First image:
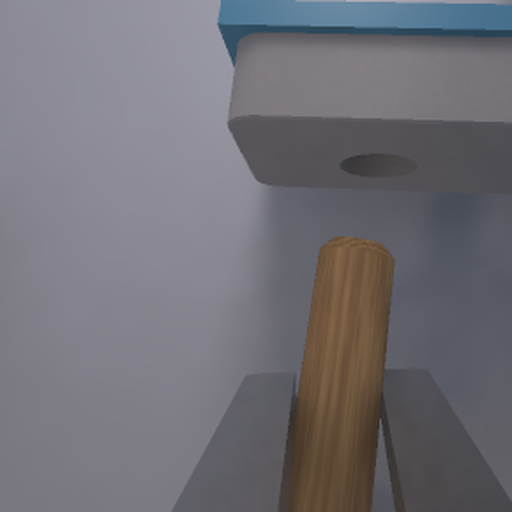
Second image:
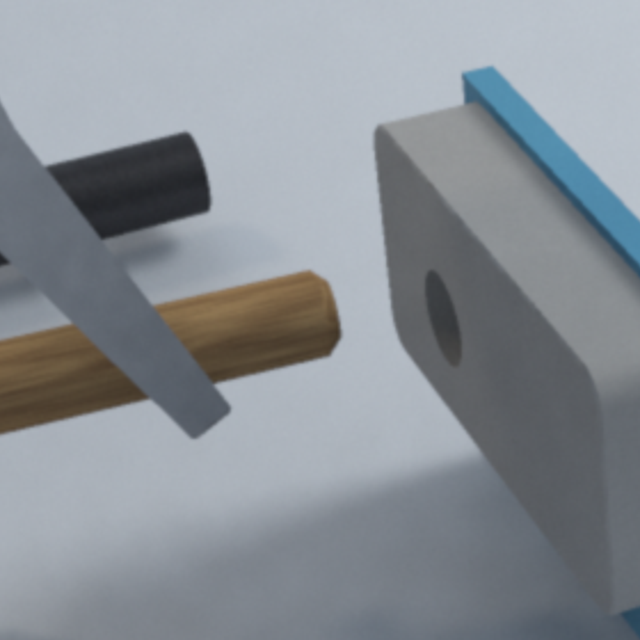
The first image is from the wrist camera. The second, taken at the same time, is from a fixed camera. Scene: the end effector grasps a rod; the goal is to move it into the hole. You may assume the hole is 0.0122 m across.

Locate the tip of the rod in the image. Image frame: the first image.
(358,242)
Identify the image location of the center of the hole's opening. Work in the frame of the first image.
(378,166)
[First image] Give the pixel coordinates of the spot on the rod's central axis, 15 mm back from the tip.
(344,359)
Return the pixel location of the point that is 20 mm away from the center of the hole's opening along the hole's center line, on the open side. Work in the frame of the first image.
(378,303)
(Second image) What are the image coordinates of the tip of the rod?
(333,309)
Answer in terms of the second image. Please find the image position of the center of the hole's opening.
(443,318)
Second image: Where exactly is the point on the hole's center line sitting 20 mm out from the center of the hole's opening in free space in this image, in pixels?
(281,362)
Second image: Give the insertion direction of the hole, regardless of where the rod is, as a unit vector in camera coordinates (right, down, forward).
[0.86, -0.23, 0.46]
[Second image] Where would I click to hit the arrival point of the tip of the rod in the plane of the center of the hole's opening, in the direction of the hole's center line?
(431,284)
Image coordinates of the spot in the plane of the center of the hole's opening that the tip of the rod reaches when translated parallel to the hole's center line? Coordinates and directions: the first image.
(359,159)
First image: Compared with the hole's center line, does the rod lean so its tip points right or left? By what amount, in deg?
6° right
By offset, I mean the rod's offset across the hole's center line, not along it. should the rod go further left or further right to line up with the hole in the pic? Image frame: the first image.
further right
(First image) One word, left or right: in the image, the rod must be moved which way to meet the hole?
right
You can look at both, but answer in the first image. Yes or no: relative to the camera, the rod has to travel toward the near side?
No
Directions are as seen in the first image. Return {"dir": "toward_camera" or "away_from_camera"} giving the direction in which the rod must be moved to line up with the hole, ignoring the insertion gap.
{"dir": "away_from_camera"}
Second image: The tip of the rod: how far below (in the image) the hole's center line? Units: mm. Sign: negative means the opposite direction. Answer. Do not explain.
-4.4
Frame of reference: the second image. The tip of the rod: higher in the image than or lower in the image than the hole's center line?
Higher
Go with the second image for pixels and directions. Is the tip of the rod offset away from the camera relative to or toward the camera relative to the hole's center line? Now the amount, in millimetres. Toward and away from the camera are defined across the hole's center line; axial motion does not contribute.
0.9 mm away
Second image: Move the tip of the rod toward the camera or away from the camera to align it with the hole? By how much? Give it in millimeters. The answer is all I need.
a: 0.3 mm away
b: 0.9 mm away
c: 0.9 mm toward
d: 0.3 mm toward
c
